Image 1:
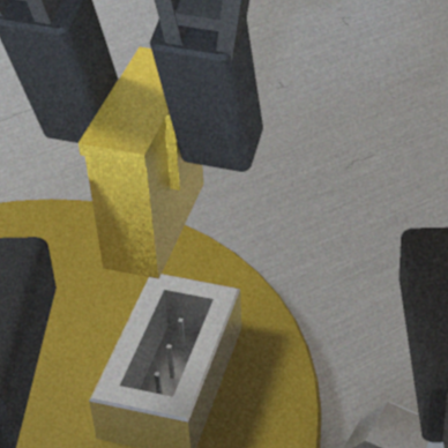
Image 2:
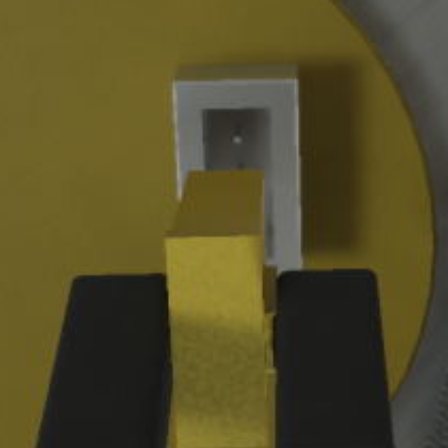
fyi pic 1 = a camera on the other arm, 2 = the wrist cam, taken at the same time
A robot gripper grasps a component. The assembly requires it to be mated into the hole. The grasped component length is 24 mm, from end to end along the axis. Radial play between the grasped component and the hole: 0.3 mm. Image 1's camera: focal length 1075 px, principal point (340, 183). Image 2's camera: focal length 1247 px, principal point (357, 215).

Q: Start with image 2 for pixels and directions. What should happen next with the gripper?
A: It's lined up and straight, so slide it straight in.
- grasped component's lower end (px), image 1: (155, 225)
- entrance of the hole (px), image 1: (168, 340)
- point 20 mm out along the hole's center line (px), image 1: (159, 258)
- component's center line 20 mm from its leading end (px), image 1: (144, 123)
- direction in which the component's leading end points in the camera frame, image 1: [-0.04, 0.74, 0.67]
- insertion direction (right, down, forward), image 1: [-0.04, 0.74, 0.67]
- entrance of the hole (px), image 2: (238, 185)
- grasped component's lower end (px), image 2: (229, 256)
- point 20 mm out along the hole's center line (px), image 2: (232, 235)
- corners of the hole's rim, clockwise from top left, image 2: (201, 108), (270, 107), (274, 259), (208, 260)
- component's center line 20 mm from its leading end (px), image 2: (220, 326)
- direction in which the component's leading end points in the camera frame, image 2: [-0.05, -0.32, 0.94]
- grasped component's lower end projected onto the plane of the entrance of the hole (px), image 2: (238, 185)
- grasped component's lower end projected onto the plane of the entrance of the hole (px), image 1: (168, 340)
